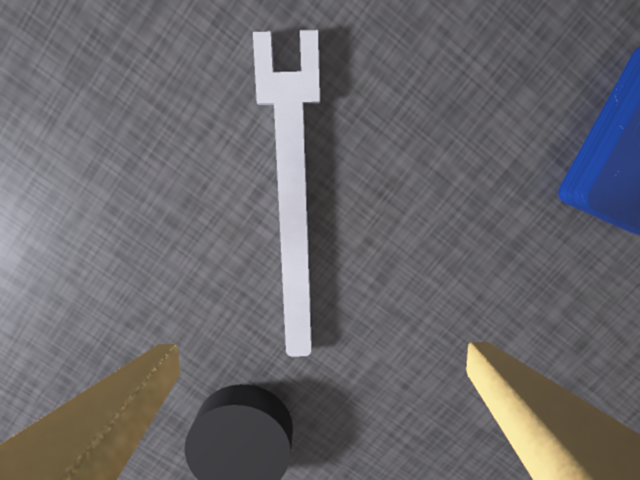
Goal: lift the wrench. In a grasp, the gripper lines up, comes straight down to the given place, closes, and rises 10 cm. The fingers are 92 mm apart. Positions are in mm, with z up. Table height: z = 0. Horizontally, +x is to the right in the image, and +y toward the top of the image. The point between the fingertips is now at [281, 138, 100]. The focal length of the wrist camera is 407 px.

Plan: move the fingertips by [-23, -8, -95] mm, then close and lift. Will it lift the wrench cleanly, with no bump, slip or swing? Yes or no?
Yes

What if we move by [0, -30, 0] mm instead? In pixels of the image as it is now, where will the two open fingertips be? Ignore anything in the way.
[185, 440] and [460, 438]

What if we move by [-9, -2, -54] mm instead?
[201, 302] and [404, 301]
